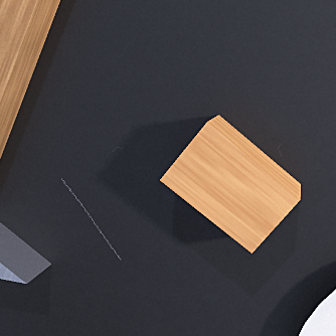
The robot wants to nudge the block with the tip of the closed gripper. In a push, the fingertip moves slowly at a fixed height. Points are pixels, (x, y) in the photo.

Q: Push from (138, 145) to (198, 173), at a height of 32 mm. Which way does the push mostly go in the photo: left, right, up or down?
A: right

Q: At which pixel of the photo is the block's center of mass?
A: (234, 182)

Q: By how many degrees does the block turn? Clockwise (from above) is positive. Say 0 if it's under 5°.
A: 0
